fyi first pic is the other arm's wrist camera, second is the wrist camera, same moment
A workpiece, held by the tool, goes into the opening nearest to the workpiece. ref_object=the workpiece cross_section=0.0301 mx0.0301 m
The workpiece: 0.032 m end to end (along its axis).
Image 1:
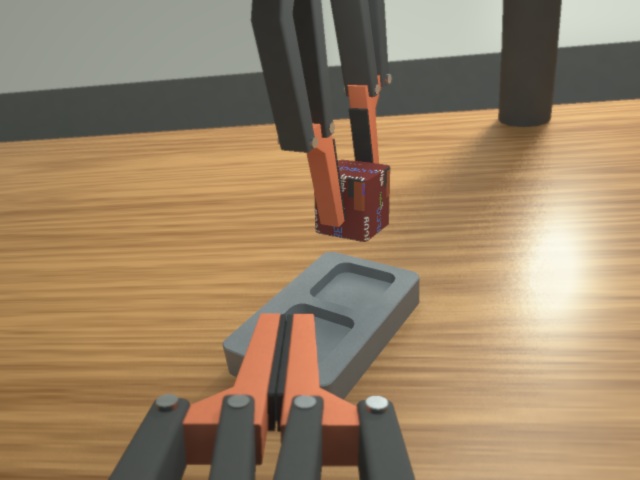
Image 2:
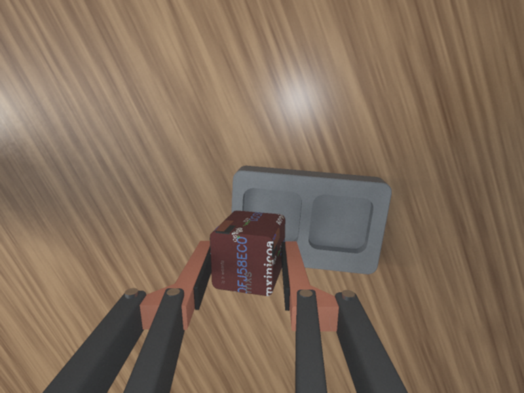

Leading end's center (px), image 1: [352, 228]
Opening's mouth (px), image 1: [352, 284]
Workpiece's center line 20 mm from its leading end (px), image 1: [352, 191]
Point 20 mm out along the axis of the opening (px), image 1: [350, 253]
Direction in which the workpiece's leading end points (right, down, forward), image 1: [0.03, 0.93, 0.38]
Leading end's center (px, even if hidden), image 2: [258, 237]
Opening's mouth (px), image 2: [270, 217]
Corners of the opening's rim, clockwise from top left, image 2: [243, 187], [303, 192], [297, 247], [240, 241]
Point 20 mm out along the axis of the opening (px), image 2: [268, 229]
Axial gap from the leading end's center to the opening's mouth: 32.8 mm
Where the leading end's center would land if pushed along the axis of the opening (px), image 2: [264, 217]
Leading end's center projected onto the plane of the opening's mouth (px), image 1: [356, 280]
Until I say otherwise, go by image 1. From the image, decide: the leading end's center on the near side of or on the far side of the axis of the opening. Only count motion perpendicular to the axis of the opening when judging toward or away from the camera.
Far side
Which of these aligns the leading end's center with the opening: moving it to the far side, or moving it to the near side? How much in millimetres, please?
Near side, 3.6 mm
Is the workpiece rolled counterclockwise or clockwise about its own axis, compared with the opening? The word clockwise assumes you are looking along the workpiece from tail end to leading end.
Counterclockwise
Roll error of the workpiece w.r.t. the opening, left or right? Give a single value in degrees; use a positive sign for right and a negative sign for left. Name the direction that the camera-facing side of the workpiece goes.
4
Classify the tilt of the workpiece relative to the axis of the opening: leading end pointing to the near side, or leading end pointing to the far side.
Near side
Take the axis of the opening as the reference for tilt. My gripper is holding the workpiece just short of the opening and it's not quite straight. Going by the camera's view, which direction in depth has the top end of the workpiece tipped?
Away from the camera
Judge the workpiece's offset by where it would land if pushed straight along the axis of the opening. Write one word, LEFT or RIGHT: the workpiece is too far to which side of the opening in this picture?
RIGHT
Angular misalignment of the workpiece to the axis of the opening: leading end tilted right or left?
Left
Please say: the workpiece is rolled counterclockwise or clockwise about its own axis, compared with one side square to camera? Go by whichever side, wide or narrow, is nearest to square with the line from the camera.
Clockwise
